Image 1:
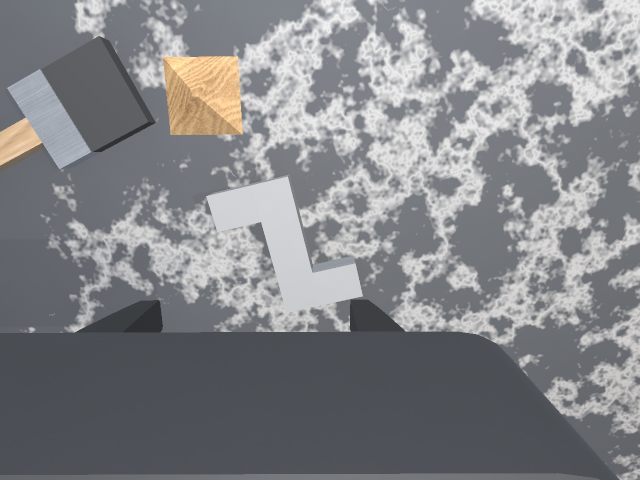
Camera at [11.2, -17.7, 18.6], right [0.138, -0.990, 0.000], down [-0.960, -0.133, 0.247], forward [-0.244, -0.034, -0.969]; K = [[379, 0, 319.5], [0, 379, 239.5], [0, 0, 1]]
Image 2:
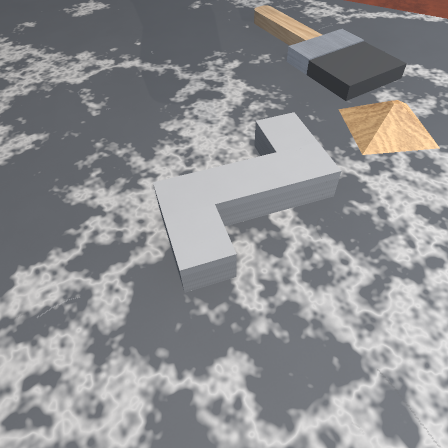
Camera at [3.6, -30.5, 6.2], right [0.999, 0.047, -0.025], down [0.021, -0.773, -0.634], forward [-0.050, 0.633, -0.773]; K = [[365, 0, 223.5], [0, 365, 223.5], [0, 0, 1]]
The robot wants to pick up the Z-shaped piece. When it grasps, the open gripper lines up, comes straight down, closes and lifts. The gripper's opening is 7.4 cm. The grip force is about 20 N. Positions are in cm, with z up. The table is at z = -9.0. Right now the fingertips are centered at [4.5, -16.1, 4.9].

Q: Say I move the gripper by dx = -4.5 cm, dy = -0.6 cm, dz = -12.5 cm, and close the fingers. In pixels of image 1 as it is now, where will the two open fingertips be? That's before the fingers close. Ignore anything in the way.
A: [235, 296] and [335, 296]

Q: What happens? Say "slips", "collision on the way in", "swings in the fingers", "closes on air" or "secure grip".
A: collision on the way in
